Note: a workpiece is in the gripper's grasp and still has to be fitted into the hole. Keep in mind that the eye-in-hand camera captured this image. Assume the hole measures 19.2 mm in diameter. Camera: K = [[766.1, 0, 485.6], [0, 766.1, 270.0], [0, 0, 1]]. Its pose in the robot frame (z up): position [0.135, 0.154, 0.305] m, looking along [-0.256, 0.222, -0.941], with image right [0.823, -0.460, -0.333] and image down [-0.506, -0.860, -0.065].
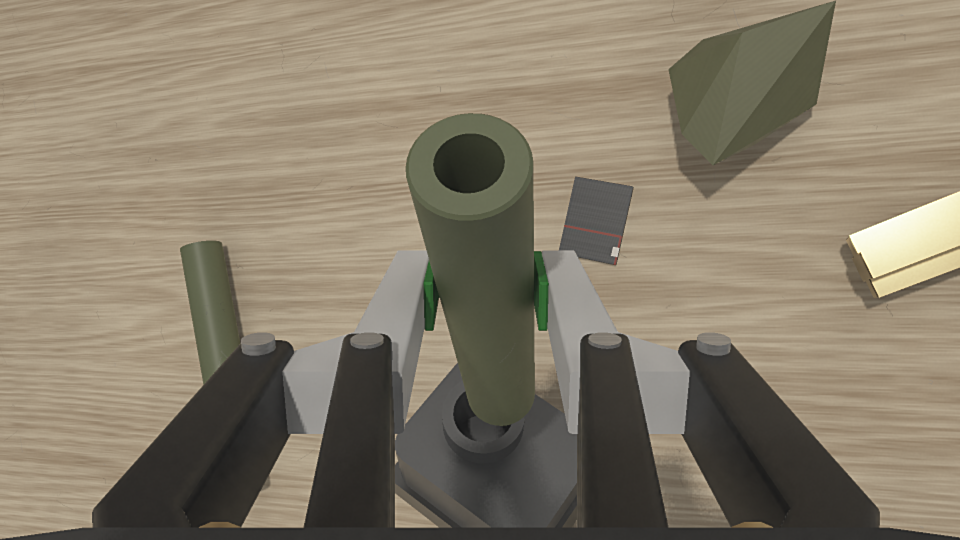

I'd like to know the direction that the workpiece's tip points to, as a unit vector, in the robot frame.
[-0.40, -0.21, -0.89]

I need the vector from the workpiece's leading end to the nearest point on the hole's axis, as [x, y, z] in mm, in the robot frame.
[-2.2, 7.2, -1.1]
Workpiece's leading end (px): [501, 392]

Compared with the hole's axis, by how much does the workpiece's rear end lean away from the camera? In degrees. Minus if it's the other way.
-7.2

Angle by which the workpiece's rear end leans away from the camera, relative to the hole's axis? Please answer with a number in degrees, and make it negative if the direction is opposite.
-7.2
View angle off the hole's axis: 22.6 degrees
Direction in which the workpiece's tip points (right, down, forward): [0.06, 0.44, 0.90]
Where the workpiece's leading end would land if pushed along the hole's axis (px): [498, 431]
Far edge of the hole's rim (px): [484, 385]

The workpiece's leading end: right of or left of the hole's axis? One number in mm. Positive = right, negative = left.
5.0

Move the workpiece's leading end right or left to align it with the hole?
Left

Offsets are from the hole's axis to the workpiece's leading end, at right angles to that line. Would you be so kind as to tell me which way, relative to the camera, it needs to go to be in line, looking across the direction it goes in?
Away from the camera
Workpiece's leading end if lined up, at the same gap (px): [484, 373]
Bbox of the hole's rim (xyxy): [453, 385, 513, 442]
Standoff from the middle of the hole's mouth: 29.2 mm
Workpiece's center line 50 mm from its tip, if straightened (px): [506, 301]

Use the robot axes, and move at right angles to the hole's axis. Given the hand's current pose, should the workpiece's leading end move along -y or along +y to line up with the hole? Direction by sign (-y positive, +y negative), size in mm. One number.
-7.2

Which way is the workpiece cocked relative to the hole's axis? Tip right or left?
Right

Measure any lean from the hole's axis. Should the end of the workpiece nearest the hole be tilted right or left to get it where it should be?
left
